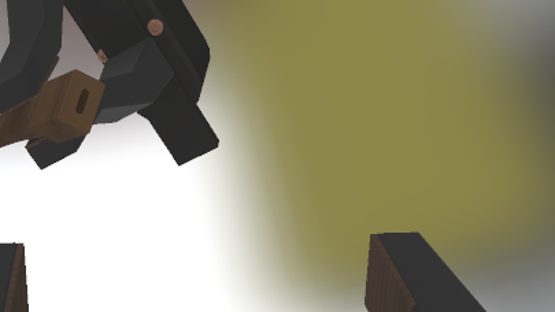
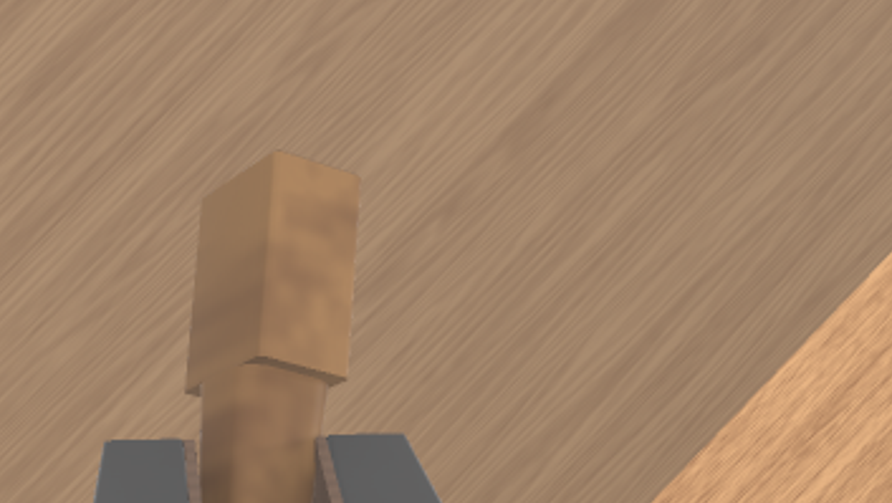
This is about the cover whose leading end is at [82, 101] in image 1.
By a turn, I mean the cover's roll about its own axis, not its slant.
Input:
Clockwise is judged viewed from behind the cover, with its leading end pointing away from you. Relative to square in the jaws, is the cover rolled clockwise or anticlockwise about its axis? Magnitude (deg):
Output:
28° clockwise

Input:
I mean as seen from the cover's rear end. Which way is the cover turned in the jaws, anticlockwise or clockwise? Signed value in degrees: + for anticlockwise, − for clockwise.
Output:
-28

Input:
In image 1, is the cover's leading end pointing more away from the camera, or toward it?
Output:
toward

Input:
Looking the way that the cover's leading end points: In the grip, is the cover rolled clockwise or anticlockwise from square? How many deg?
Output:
28° clockwise

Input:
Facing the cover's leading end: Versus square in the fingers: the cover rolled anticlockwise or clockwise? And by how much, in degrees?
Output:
28° anticlockwise
